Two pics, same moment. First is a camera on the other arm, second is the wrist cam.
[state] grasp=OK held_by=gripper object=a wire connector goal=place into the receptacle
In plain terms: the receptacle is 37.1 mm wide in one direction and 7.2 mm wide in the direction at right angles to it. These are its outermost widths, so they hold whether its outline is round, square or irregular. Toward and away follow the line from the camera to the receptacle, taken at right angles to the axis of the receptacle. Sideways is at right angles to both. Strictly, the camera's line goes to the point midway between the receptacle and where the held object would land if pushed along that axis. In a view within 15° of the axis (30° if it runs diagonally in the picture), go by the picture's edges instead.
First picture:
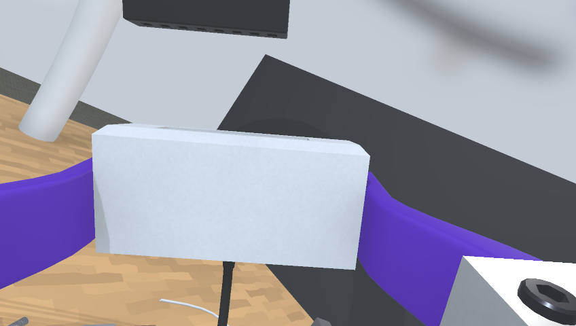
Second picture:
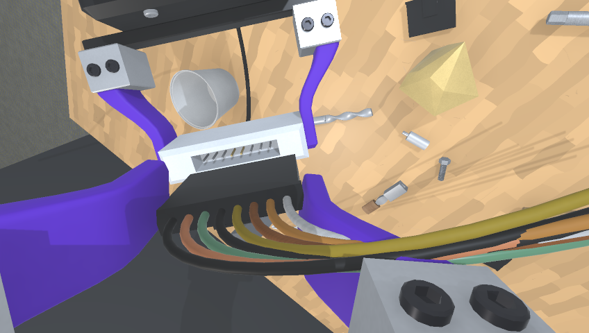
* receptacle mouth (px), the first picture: [235, 133]
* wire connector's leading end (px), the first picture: [209, 29]
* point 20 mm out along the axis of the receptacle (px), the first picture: [239, 49]
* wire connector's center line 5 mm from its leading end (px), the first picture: [210, 6]
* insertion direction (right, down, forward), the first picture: [-0.08, 0.98, 0.17]
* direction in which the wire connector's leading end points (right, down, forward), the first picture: [-0.08, 0.97, 0.22]
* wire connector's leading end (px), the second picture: [244, 172]
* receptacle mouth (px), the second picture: [235, 156]
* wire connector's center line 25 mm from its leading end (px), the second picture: [232, 203]
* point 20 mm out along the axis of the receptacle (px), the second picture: [227, 173]
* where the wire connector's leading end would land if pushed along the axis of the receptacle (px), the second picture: [251, 151]
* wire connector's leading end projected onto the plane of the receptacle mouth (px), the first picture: [206, 130]
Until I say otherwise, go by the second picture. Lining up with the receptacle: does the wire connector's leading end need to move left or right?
left
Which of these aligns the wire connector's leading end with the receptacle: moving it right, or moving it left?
left
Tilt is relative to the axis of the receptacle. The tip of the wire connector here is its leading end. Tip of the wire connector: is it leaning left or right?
Right.
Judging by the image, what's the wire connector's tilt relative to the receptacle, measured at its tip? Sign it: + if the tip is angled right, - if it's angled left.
2°
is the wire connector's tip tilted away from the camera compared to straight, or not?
yes
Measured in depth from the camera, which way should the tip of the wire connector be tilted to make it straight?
Toward the camera
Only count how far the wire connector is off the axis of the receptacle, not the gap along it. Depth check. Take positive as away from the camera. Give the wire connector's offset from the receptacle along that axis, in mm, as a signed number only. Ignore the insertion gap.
-4.5
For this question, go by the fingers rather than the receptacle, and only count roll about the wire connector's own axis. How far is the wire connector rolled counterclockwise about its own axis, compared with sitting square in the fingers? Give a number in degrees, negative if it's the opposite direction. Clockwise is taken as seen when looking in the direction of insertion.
17
